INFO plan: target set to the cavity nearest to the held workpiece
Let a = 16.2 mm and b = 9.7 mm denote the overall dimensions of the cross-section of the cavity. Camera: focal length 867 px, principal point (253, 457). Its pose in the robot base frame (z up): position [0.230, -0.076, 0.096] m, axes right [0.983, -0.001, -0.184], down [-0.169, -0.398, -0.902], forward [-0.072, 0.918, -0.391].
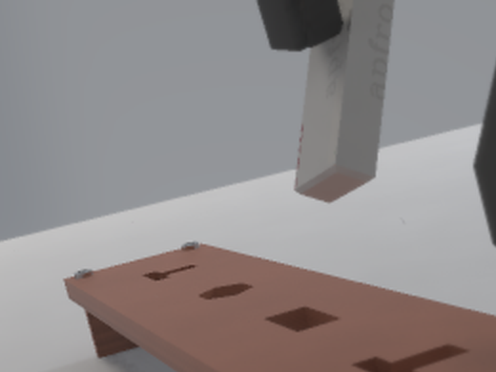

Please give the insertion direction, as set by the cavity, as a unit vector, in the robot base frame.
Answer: [0.00, 0.00, -1.00]

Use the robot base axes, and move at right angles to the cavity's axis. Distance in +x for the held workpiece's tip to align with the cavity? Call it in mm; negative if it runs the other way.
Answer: -9.2

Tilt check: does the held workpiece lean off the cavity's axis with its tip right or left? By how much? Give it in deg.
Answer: 15° left

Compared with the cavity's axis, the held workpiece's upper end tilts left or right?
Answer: Right

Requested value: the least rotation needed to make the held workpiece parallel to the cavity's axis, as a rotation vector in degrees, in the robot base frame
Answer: [28, -17, 0]

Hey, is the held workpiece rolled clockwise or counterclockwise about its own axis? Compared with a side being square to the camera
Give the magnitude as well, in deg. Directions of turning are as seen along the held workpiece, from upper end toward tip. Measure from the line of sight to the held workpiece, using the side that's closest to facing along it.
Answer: 28° counterclockwise

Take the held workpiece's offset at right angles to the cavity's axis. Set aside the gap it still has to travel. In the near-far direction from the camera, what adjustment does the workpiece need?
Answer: Move it farther from the camera.

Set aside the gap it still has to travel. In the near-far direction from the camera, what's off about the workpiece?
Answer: It's too near the camera.

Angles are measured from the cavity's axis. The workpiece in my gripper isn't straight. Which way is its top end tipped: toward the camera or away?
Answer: Away from the camera.

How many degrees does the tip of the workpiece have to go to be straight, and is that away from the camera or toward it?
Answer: 29°, away from the camera

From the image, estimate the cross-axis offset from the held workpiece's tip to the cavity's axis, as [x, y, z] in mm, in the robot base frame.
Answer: [-9.2, 10.7, 0.0]

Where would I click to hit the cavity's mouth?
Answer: (301, 318)

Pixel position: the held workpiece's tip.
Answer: (333, 188)

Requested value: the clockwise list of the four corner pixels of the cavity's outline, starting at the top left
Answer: (263, 318), (304, 306), (342, 318), (297, 332)

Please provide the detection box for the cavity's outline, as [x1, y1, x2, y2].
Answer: [263, 306, 342, 332]

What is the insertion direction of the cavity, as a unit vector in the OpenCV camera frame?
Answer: [0.18, 0.90, 0.39]

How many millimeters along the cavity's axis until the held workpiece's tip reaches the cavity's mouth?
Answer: 24.8 mm

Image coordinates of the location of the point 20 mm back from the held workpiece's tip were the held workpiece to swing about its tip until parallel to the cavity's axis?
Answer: (315, 66)

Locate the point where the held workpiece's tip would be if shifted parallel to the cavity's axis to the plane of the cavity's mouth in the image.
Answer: (352, 324)
